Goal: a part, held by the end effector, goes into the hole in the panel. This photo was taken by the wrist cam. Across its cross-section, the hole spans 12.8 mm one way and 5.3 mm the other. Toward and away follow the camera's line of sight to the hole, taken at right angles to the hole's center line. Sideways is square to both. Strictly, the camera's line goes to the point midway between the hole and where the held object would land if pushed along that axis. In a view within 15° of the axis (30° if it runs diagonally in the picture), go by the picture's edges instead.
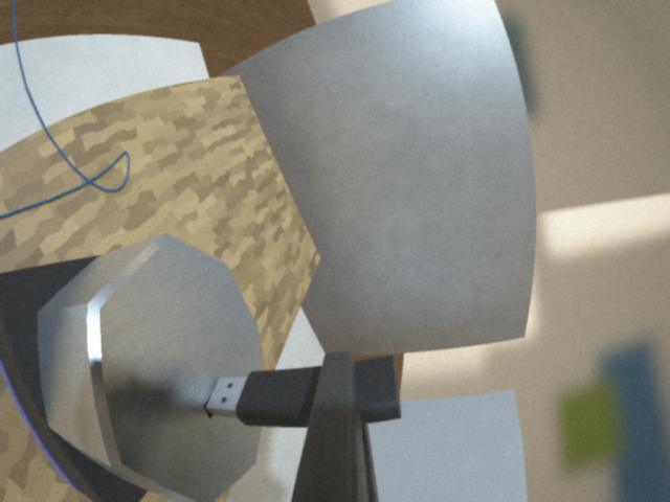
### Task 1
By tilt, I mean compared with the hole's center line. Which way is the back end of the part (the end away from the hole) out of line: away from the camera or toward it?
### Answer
Toward it
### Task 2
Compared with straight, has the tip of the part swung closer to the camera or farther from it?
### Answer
farther
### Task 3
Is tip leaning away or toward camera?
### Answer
away
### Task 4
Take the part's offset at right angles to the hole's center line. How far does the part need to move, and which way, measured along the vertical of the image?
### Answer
1 mm toward the bottom
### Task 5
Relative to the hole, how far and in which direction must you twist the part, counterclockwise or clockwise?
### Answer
Twist it 19° clockwise.
